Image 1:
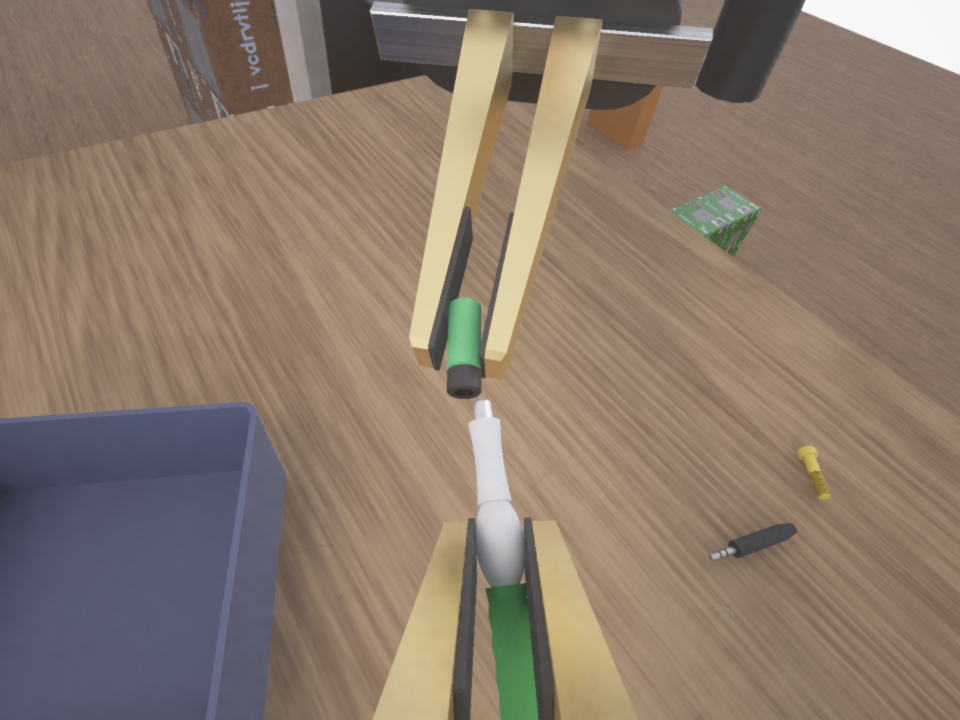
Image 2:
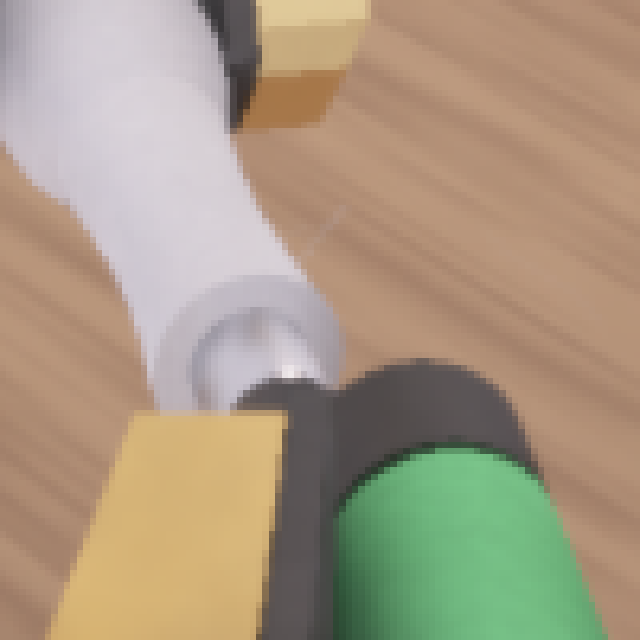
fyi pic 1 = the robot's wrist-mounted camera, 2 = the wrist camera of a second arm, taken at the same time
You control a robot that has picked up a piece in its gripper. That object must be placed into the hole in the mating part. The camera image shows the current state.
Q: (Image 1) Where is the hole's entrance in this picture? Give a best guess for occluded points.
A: [464, 393]
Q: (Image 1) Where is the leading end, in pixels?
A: [481, 403]
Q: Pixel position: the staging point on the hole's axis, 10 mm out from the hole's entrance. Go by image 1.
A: [463, 435]
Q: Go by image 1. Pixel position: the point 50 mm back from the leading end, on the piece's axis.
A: [514, 652]
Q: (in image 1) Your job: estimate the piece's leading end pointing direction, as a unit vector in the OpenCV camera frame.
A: [-0.12, -0.90, 0.43]
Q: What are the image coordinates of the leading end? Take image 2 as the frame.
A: [281, 428]
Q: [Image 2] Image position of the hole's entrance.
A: [408, 460]
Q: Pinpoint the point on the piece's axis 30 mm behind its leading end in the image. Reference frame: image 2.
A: [106, 81]
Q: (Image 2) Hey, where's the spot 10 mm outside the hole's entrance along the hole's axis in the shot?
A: [361, 319]
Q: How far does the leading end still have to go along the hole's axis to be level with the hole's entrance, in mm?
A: 2.7 mm
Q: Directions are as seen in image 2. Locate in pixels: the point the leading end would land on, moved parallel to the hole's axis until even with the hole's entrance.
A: [292, 469]
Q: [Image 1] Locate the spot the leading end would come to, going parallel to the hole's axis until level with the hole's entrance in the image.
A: [481, 392]
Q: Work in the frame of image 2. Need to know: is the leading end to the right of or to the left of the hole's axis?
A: Left
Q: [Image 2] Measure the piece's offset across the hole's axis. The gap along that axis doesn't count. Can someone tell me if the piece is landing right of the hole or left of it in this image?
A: It's landing left of it.
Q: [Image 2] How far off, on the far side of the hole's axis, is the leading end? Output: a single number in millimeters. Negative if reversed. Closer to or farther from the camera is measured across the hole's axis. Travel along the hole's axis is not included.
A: -1.2
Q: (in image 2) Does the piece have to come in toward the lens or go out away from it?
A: out
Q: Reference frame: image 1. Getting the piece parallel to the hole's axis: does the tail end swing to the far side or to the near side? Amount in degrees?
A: 0°
